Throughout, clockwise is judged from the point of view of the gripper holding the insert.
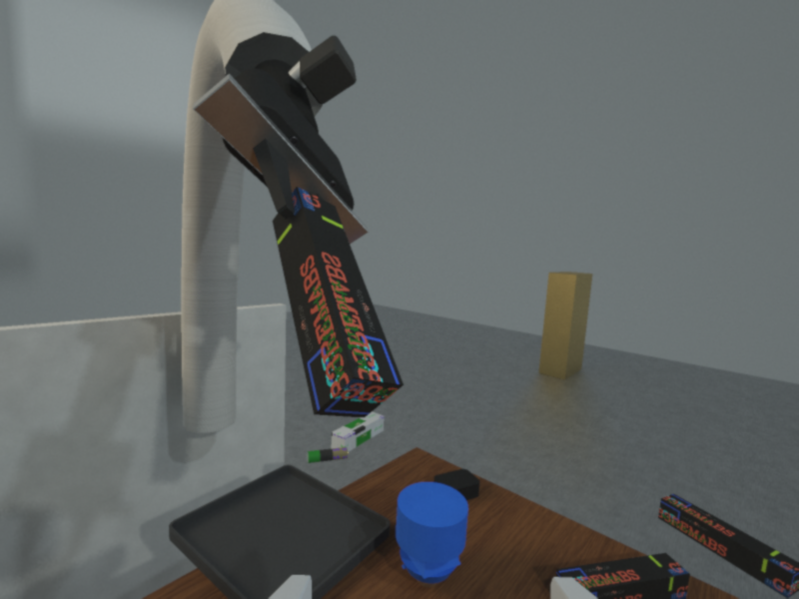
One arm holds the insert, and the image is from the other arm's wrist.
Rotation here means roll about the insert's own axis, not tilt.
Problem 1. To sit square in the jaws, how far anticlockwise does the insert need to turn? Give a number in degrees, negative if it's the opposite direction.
17.9
